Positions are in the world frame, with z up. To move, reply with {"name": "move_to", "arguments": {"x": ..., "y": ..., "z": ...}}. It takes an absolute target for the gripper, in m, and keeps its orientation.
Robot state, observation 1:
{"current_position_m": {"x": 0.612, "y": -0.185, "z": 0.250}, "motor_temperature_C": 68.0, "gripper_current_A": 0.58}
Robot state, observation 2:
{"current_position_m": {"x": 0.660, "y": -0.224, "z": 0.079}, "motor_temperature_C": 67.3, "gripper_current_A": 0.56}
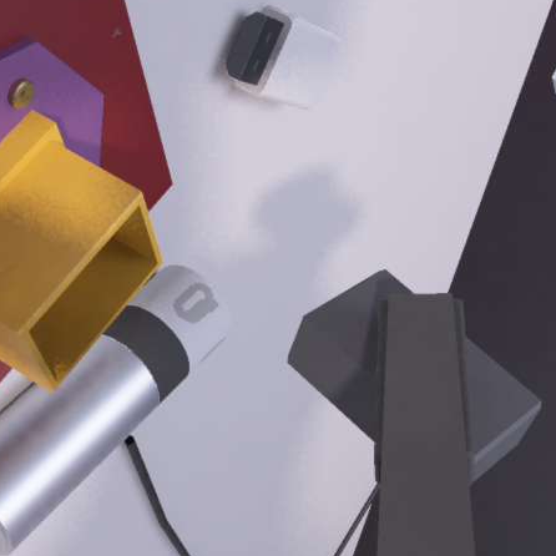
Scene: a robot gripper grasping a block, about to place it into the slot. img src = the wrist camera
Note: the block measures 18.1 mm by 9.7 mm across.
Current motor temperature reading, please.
67.3 C

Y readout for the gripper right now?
-0.224

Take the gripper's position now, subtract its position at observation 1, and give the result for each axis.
{"x": 0.048, "y": -0.039, "z": -0.171}

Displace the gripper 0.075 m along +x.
{"name": "move_to", "arguments": {"x": 0.735, "y": -0.224, "z": 0.079}}
